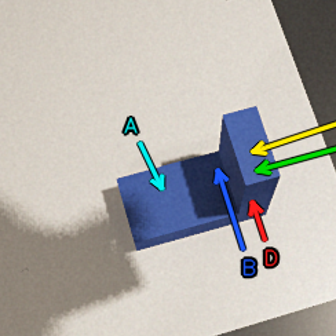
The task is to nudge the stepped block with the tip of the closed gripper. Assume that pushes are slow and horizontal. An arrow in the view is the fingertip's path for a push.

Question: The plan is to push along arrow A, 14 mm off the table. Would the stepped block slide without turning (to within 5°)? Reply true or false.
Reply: false
